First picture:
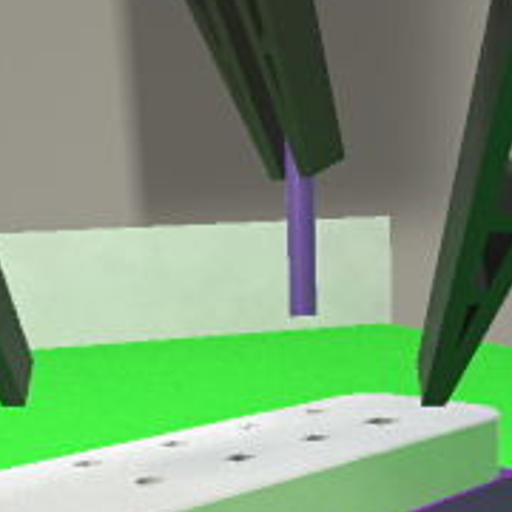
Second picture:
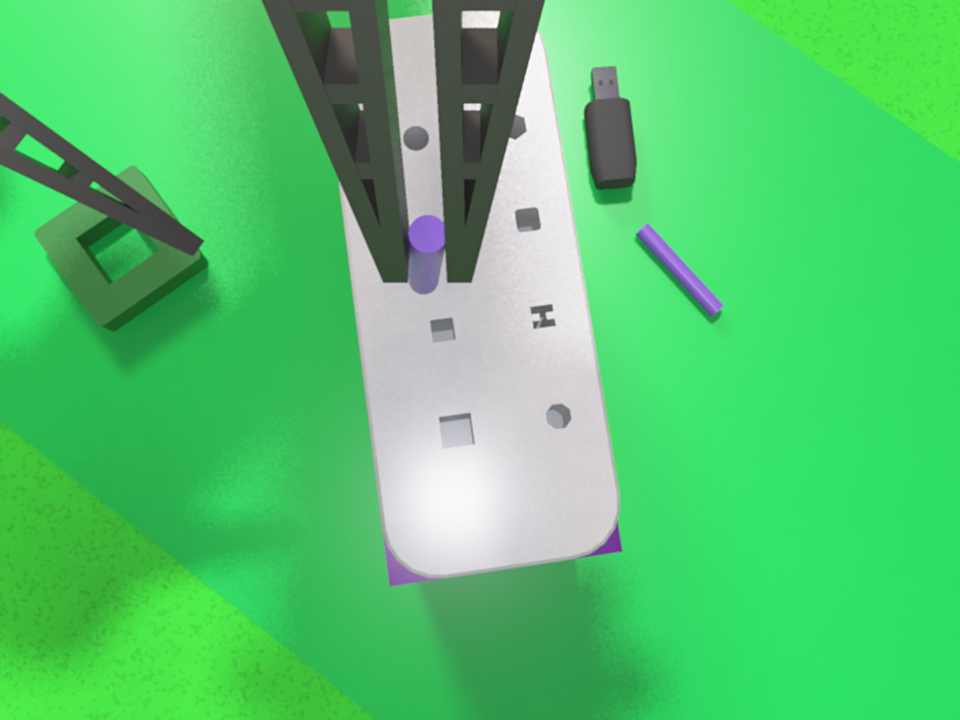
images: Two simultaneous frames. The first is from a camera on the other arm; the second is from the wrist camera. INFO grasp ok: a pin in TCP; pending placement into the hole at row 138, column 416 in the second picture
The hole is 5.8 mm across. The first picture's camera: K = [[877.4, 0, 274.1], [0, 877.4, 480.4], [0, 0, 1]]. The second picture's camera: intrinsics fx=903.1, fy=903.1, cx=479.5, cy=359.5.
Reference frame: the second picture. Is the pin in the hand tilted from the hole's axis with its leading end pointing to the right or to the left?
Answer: Left
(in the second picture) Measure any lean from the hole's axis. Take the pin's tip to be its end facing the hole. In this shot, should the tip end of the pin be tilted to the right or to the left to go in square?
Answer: It should be tilted to the right.
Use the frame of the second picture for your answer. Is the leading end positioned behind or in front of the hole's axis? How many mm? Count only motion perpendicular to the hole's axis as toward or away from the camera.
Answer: 38.4 mm in front
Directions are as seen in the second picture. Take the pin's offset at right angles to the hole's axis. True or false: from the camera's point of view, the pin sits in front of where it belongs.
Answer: True
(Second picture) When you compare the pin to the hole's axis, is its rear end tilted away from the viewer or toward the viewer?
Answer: Toward
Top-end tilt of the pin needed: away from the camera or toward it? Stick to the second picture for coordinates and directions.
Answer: The top end needs tilting 4° away from the camera.
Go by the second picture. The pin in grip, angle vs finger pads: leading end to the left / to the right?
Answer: Left
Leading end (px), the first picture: [303, 316]
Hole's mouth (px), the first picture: [150, 480]
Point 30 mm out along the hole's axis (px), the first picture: [135, 314]
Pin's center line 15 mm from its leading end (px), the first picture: [301, 239]
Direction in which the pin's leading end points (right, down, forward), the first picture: [0.03, 0.98, 0.19]
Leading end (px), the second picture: [423, 279]
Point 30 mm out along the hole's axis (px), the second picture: [409, 74]
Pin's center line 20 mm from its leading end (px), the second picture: [425, 257]
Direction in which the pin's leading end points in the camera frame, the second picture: [-0.08, 0.09, 0.99]
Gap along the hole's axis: 26.4 mm
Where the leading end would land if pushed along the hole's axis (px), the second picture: [427, 309]
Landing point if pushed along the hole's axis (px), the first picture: [308, 443]
